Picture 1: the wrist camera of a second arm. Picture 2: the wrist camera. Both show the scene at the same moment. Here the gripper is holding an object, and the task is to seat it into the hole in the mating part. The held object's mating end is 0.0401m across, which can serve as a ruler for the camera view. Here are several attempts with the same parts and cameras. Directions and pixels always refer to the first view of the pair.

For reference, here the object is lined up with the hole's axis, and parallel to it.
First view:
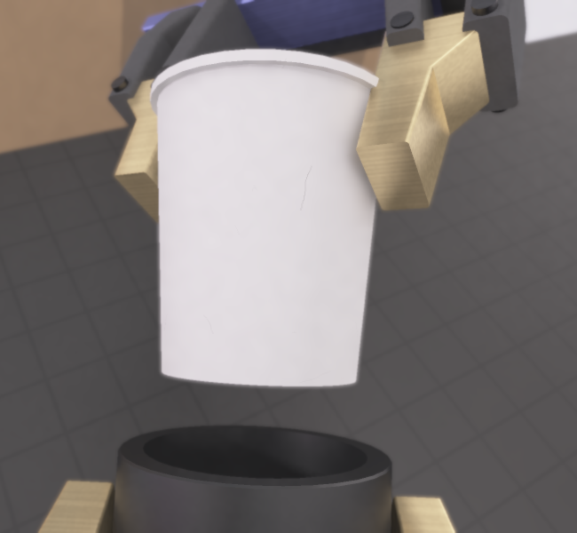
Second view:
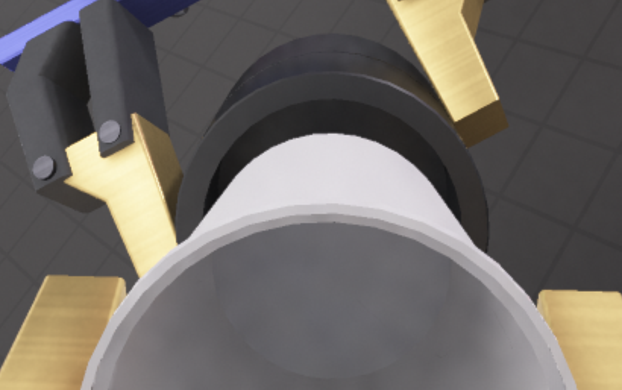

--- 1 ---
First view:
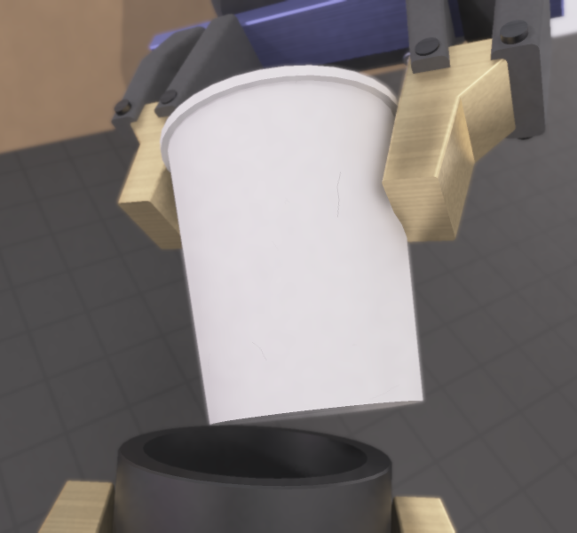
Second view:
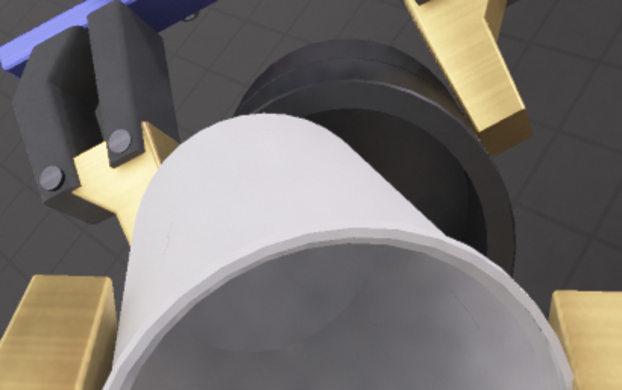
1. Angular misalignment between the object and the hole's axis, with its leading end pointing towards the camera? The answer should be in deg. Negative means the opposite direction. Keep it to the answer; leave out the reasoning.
11
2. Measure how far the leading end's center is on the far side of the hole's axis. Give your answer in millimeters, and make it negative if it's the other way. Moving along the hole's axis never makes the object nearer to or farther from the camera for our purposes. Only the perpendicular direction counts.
-10.0
